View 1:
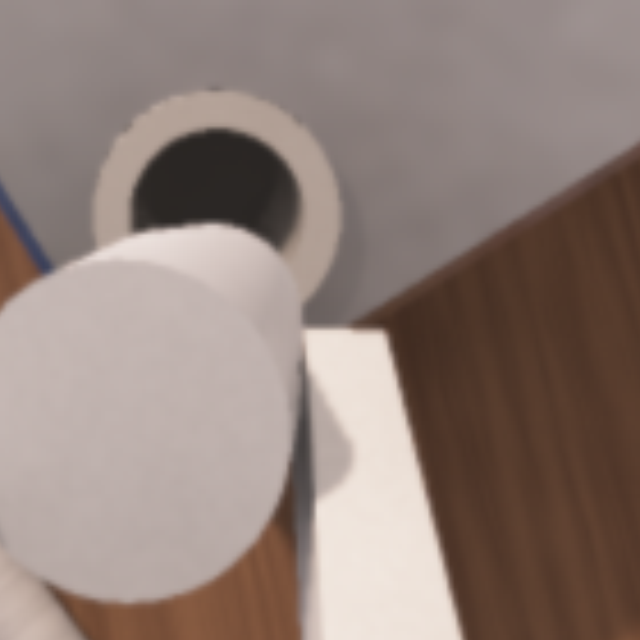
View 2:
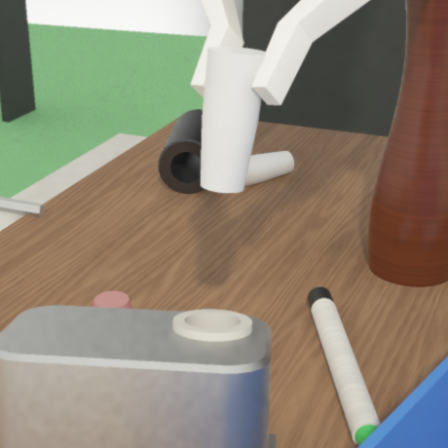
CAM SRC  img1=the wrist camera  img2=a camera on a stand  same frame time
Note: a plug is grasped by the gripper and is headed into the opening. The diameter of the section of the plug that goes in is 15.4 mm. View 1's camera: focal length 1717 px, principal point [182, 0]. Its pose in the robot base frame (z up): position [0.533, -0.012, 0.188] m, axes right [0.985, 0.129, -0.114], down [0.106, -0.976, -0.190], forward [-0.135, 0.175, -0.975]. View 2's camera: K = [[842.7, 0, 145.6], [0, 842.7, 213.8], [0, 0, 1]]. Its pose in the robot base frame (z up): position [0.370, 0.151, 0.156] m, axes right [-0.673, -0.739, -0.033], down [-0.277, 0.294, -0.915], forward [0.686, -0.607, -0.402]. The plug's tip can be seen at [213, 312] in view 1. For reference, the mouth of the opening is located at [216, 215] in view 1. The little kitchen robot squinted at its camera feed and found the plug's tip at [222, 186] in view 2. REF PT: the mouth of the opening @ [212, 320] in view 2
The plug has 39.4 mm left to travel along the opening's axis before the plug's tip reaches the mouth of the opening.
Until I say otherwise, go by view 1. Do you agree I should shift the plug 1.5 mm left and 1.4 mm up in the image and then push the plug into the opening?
No. That move goes the wrong way. Tilt the plug's tail end 8 deg right and 3 deg down in the image, pivoting on its tip. Shift the plug 1.5 mm right and 1.4 mm up in the image. Then push it straight in.
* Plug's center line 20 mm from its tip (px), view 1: [173, 363]
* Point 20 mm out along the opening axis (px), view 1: [224, 249]
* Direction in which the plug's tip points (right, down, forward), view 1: [0.13, 0.03, 0.99]
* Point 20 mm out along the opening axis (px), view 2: [213, 253]
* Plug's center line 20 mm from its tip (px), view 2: [230, 117]
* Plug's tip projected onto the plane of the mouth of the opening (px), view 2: [219, 320]
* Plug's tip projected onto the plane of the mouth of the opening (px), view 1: [200, 231]

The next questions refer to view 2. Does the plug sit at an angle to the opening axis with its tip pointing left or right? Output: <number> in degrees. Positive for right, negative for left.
-5
